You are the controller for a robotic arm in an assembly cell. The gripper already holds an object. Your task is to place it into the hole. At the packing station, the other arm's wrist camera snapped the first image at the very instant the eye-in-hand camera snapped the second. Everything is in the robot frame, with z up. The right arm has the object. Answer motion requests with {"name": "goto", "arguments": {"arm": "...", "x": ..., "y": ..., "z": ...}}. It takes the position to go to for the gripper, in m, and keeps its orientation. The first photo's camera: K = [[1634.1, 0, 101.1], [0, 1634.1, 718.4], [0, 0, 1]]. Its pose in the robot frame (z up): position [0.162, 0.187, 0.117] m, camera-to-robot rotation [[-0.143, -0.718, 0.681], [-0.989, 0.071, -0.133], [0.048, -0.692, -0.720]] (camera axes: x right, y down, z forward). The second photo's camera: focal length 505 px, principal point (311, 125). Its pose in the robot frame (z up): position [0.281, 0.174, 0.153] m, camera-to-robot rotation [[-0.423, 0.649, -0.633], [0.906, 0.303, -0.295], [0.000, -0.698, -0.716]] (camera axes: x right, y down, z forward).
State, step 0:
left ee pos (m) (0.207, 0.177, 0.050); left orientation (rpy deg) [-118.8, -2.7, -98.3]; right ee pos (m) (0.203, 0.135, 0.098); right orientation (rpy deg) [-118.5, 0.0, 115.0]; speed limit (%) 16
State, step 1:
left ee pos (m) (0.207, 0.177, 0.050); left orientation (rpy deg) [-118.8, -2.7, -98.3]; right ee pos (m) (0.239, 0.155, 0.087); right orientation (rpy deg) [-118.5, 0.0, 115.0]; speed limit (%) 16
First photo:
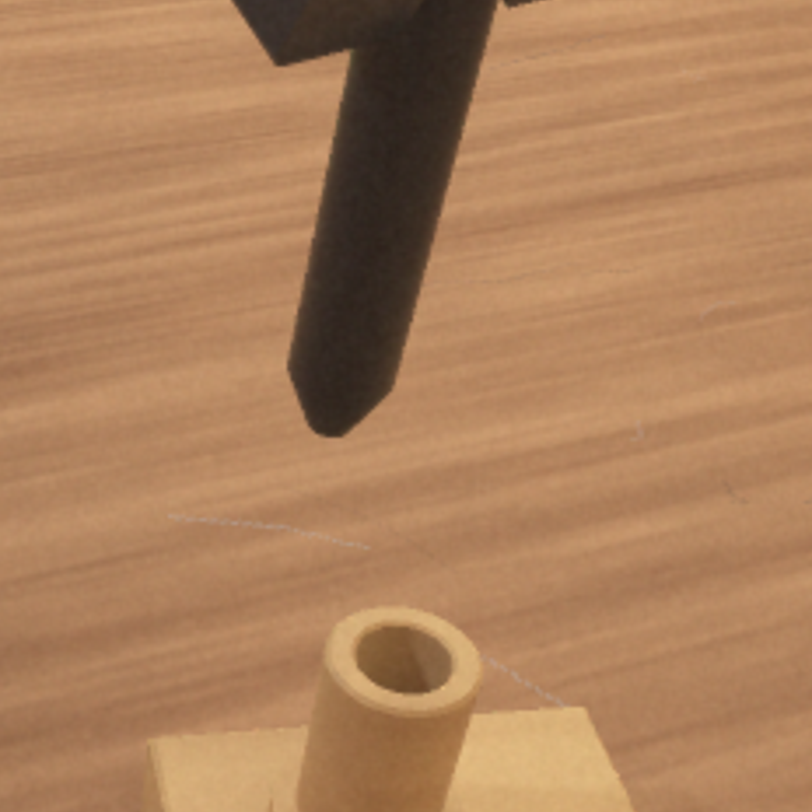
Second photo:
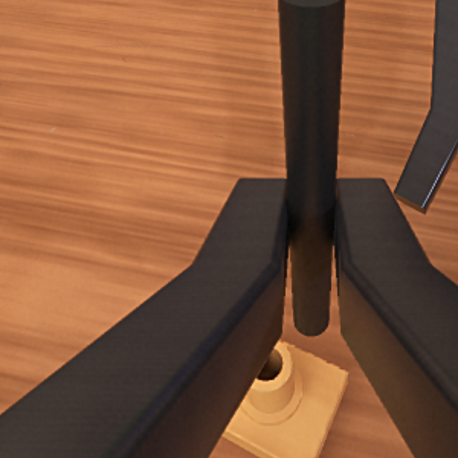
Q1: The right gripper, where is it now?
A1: (0.239, 0.155, 0.087)

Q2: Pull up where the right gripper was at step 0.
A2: (0.203, 0.135, 0.098)

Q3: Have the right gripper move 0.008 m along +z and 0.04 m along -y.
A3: {"name": "goto", "arguments": {"arm": "right", "x": 0.239, "y": 0.115, "z": 0.095}}
